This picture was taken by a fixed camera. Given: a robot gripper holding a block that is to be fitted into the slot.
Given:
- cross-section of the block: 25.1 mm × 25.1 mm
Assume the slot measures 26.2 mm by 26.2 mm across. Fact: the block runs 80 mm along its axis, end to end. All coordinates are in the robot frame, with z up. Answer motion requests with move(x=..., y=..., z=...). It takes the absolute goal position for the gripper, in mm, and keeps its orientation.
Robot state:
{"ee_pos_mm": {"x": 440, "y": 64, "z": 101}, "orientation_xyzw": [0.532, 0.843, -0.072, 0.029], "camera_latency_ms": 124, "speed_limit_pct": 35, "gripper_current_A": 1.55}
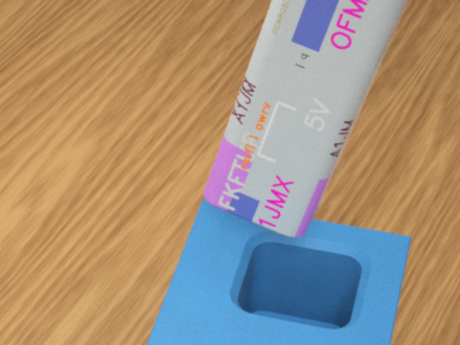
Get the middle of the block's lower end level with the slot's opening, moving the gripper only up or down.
move(x=440, y=64, z=89)
